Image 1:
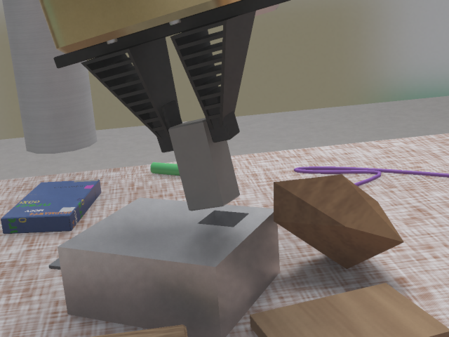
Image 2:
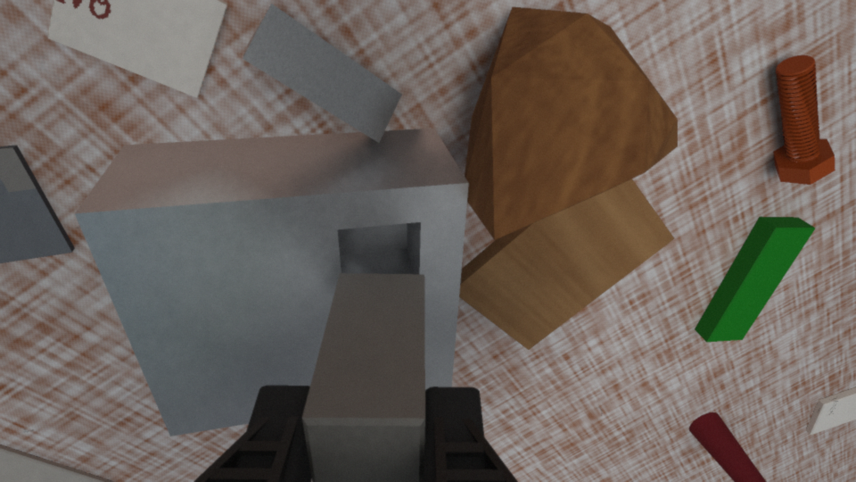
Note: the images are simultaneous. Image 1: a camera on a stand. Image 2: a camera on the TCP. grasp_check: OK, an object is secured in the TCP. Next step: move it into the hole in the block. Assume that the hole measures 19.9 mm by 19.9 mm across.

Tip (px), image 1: x=215, y=203
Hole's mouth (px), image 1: x=223, y=218
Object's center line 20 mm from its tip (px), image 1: x=205, y=164
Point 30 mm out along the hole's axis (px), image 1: x=219, y=161
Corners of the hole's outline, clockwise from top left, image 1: x=197, y=223, x=214, y=210, x=249, y=213, x=233, y=227
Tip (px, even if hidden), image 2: x=383, y=305
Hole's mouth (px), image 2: x=380, y=259
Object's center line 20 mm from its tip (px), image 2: x=376, y=366
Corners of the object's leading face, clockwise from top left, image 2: x=343, y=274, x=421, y=275, x=420, y=334, x=348, y=333
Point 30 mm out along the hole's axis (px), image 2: x=401, y=346
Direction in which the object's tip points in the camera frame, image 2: [-0.01, -0.51, 0.86]
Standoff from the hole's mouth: 10 mm
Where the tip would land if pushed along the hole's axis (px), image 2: x=377, y=280
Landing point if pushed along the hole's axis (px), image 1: x=216, y=222
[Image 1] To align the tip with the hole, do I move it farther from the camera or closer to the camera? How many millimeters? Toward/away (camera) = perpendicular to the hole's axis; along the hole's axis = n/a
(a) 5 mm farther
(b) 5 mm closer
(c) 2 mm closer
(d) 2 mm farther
a
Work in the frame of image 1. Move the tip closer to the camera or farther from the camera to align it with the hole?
Farther
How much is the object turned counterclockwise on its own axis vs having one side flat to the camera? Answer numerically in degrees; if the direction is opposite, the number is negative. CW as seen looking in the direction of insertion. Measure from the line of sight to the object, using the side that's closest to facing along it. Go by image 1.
-29
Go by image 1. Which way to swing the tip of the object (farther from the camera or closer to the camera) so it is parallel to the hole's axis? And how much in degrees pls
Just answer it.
9° farther
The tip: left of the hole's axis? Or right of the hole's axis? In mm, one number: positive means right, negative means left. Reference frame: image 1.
-4
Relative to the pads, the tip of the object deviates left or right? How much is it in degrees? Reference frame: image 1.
0°
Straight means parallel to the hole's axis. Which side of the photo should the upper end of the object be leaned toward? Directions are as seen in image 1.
The right.
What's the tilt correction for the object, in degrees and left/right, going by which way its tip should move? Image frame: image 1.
9° left
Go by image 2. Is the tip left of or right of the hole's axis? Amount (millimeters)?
2 mm left
